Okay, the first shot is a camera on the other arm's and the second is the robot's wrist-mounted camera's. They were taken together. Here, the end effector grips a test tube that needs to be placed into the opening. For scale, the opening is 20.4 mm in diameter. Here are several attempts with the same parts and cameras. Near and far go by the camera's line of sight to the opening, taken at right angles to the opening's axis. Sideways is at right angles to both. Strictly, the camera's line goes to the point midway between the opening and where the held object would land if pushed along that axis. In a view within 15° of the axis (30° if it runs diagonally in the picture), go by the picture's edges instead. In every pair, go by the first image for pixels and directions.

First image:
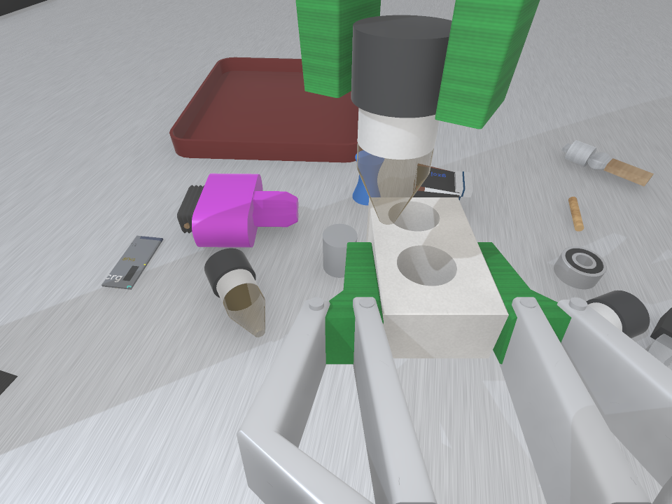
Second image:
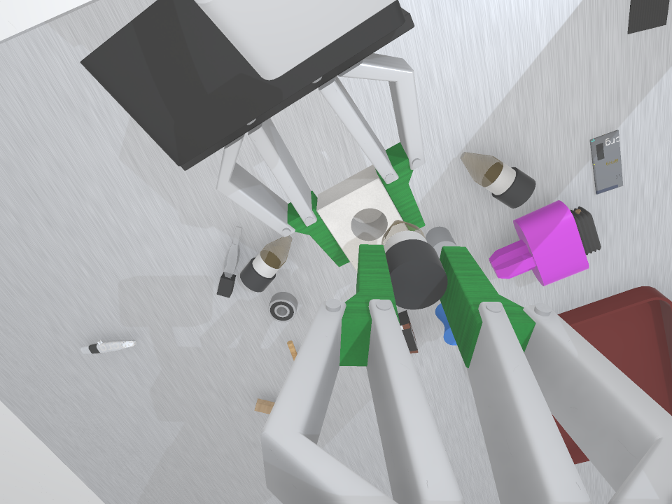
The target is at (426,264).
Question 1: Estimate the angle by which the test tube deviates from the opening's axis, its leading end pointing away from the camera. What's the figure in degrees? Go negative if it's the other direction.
0
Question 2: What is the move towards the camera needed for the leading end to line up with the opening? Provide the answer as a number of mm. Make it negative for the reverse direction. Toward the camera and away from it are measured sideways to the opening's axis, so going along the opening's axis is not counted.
-8
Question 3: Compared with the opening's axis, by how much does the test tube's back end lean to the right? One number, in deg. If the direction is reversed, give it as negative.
0
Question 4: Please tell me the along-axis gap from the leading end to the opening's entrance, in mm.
23 mm

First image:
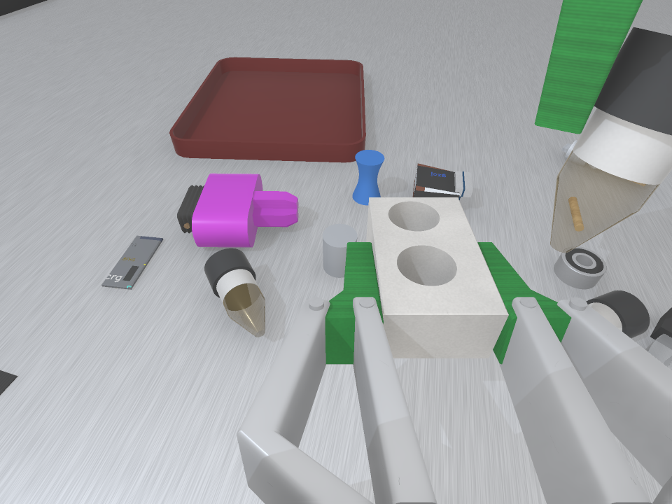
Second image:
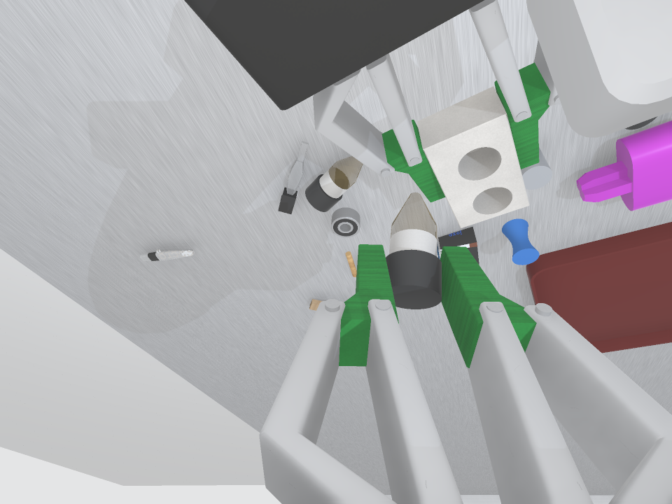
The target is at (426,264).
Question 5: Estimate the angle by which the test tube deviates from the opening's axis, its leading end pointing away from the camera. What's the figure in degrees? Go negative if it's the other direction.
-9
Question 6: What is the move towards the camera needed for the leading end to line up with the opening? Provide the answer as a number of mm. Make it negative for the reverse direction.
-1
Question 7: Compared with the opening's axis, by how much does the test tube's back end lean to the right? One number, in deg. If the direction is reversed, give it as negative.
8
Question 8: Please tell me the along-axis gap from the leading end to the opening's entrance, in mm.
22 mm

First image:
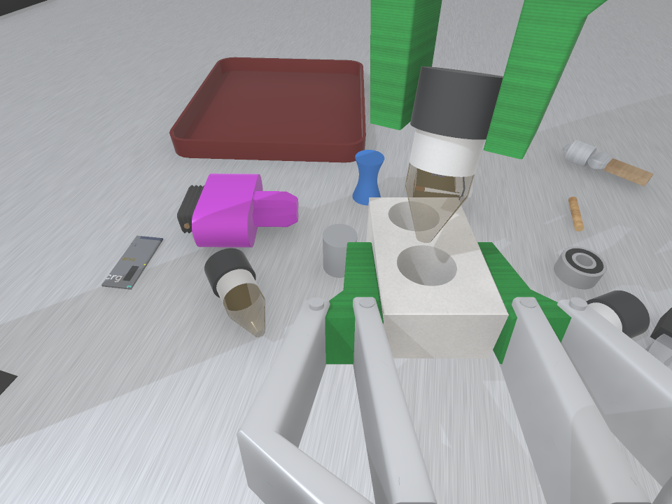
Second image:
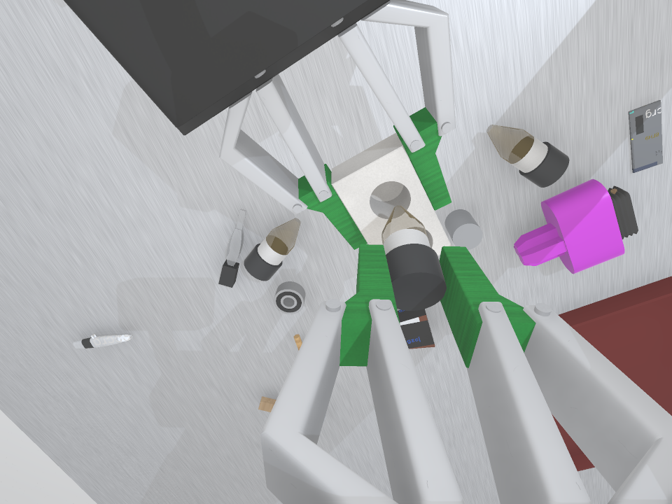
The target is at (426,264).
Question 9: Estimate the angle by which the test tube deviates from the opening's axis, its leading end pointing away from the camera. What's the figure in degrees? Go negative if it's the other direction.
-14
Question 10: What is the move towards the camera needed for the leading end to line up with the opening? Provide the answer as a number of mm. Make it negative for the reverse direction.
1
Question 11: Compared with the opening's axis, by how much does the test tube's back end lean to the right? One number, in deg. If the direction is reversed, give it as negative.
2
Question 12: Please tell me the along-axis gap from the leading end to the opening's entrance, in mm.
10 mm
